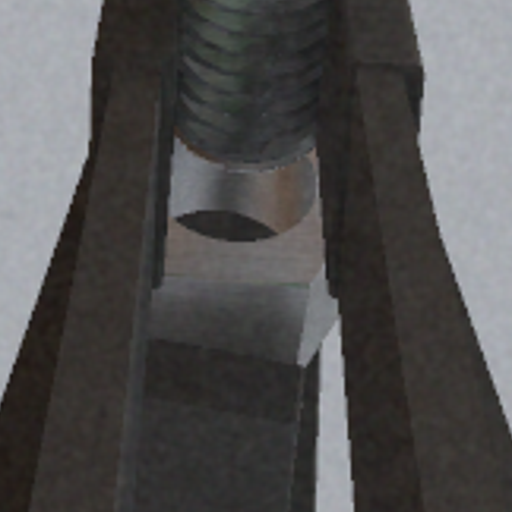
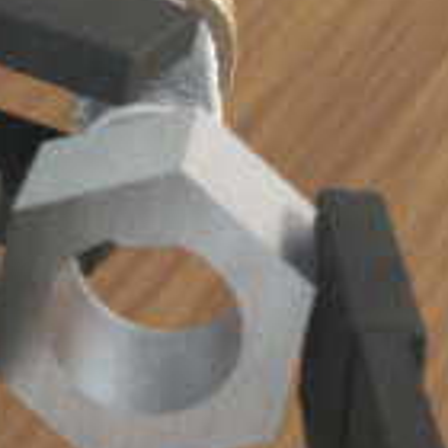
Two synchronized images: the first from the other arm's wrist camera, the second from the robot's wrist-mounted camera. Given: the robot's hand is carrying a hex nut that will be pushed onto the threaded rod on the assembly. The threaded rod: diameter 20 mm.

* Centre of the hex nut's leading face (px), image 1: [233, 176]
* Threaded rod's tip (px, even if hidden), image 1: [246, 107]
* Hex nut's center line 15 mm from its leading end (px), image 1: [220, 260]
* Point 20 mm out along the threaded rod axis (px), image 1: [238, 213]
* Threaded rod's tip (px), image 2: [147, 180]
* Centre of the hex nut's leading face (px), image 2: [164, 249]
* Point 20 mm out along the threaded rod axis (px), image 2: [146, 255]
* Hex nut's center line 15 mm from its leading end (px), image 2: [146, 317]
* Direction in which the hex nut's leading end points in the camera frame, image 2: [0.13, -0.27, 0.96]
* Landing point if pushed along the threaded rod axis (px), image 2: [163, 191]
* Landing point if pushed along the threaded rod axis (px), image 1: [238, 92]
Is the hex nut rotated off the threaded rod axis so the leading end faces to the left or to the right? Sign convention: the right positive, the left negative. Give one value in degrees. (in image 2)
7
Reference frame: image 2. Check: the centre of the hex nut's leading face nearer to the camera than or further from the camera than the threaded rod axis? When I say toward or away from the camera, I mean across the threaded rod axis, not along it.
Further
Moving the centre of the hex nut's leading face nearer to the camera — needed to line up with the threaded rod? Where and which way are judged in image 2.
Yes
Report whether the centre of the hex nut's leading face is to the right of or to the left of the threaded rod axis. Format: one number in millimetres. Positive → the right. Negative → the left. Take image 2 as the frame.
2
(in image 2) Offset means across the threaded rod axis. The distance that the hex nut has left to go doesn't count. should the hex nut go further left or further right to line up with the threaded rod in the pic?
further left
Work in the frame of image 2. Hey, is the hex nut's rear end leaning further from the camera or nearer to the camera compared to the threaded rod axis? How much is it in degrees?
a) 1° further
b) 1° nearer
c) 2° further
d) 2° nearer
c
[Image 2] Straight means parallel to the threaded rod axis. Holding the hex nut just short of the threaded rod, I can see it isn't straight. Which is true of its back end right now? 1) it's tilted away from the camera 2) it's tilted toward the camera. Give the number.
1
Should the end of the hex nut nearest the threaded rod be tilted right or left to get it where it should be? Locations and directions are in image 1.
left
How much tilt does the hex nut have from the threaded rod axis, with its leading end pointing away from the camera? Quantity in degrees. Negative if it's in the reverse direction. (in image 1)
7
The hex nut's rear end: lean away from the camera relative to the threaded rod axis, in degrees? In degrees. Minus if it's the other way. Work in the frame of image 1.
-7
